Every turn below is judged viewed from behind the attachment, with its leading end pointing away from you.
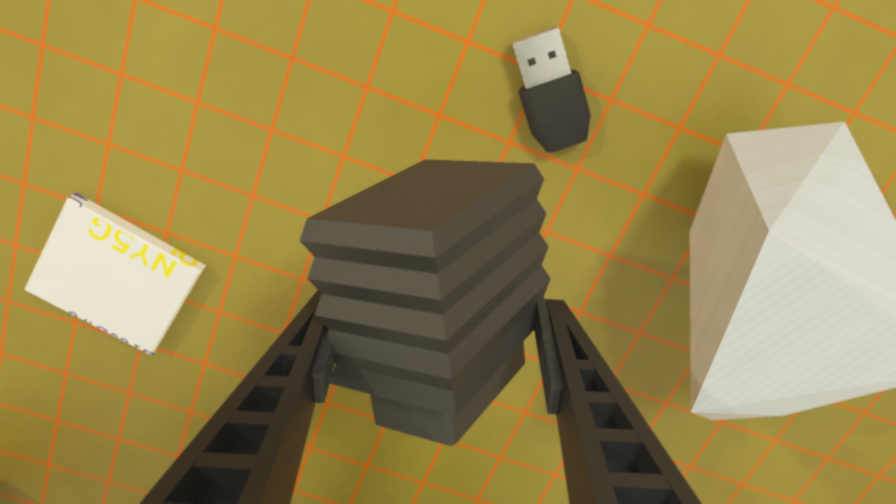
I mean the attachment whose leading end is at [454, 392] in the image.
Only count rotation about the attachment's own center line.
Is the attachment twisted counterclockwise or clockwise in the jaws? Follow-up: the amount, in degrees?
clockwise, 30°

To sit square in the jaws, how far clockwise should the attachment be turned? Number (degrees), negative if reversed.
-30
